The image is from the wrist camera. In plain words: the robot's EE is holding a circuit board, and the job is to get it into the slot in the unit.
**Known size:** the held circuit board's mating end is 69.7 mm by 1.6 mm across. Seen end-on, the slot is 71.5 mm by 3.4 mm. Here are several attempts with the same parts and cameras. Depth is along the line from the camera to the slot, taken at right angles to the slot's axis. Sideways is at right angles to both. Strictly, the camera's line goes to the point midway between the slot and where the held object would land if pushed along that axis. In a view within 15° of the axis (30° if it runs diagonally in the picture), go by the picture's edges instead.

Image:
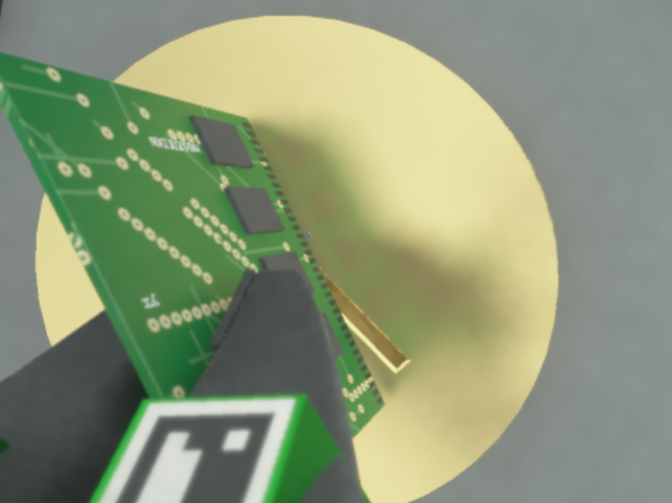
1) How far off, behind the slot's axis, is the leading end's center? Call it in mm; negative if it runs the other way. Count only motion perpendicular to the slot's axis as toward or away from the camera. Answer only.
-5
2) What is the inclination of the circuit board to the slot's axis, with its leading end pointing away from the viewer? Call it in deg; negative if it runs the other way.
0
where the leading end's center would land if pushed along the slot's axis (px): (317, 264)
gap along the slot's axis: 2 mm

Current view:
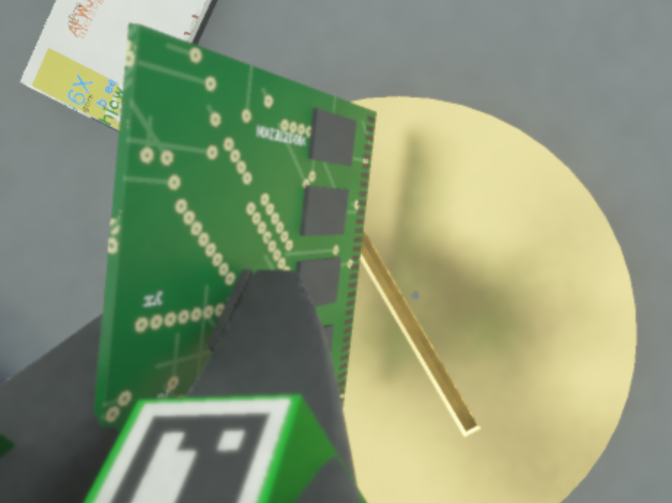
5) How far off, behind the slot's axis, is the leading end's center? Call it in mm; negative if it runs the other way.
1
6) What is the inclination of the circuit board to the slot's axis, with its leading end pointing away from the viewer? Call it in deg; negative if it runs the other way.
-7
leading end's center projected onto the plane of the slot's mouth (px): (378, 263)
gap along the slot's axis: 14 mm

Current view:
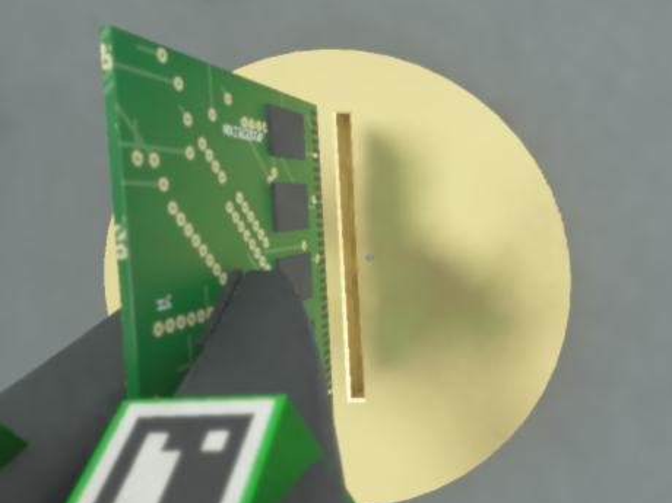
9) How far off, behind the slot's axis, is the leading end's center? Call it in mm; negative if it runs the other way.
0
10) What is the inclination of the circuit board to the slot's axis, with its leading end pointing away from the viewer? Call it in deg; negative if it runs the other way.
0
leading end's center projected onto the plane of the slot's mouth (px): (349, 258)
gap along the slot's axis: 17 mm

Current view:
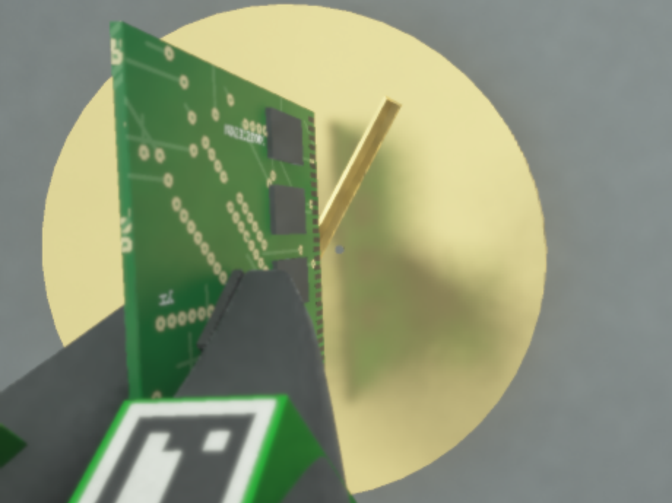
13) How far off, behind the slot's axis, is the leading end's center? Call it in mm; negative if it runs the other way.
-1
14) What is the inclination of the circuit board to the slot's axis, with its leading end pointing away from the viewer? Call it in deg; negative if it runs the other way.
1
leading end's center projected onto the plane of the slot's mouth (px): (329, 267)
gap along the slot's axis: 6 mm

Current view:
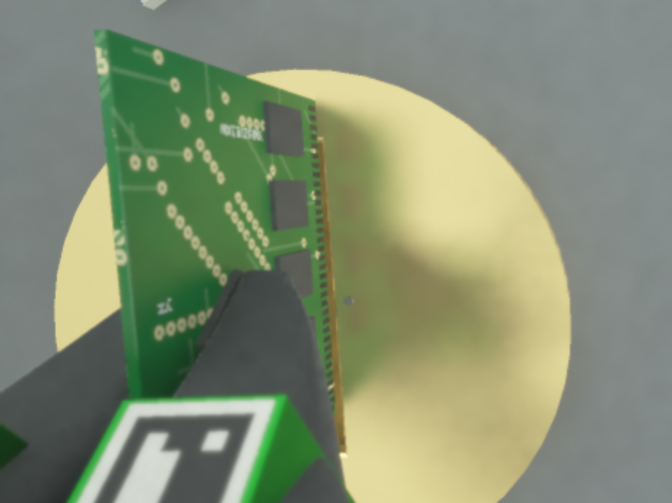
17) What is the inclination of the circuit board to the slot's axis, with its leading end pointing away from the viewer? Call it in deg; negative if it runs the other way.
0
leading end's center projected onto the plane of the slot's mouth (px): (323, 260)
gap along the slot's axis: 1 mm

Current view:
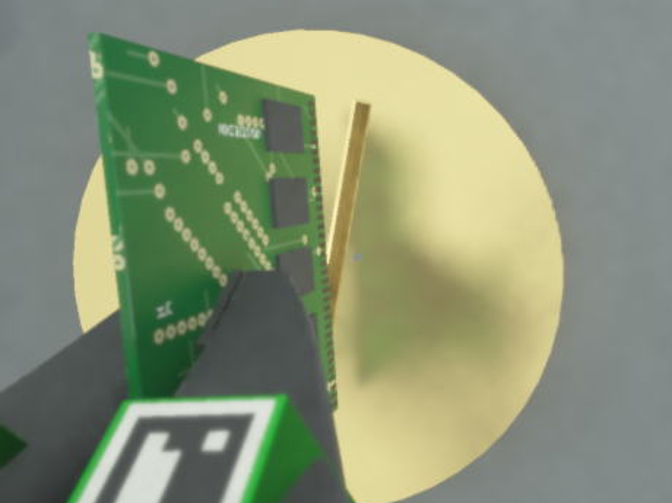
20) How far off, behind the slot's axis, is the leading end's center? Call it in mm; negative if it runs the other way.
-1
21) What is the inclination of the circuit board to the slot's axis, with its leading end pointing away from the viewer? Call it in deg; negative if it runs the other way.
-1
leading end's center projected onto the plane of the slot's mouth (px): (339, 253)
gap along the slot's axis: 10 mm

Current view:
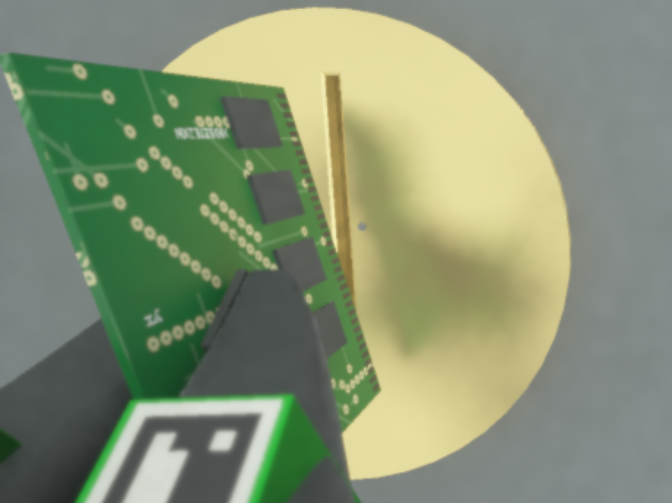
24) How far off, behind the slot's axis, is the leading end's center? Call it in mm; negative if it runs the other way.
-2
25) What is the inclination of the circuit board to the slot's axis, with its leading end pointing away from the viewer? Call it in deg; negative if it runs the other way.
-3
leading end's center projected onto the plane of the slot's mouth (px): (353, 239)
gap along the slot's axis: 13 mm

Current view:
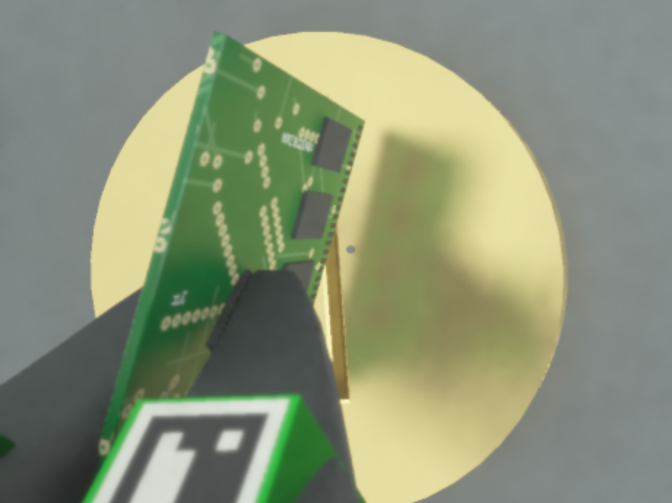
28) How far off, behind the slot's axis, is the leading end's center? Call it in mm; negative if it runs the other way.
-1
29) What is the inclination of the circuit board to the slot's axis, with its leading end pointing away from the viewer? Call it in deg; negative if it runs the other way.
8
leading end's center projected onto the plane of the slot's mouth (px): (337, 268)
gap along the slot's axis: 9 mm
